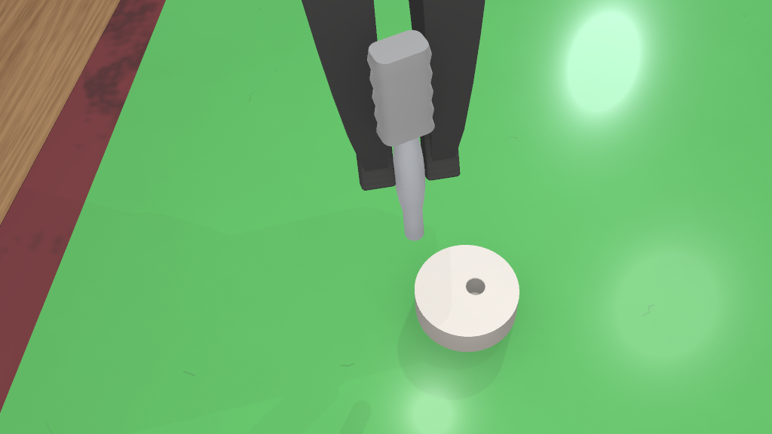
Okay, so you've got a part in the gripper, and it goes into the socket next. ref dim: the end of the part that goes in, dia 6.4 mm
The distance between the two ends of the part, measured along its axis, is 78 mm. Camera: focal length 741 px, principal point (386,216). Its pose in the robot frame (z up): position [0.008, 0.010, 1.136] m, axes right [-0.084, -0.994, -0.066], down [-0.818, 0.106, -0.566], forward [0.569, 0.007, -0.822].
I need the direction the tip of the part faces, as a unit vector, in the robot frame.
[-0.06, -0.01, -1.00]

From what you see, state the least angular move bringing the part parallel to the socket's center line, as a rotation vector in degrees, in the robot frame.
[1, -4, 0]

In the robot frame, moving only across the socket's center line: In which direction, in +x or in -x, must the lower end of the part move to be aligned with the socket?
-x

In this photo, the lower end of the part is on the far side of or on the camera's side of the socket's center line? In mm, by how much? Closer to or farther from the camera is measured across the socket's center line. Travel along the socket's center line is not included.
8 mm to the far side

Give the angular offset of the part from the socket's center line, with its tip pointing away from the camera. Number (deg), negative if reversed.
-3

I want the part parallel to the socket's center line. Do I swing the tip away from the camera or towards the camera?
away

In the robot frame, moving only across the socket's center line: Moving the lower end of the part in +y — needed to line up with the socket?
no

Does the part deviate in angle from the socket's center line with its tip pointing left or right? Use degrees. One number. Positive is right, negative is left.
1

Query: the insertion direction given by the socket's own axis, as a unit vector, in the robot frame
[0.00, 0.00, -1.00]
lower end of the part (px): (414,233)
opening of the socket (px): (475,286)
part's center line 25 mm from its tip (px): (410,184)
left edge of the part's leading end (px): (404,233)
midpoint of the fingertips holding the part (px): (409,180)
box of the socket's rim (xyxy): [466, 278, 484, 294]
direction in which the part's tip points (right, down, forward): [0.08, 0.61, 0.79]
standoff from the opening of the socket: 22 mm
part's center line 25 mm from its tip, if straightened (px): (411,188)
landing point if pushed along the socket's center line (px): (416,267)
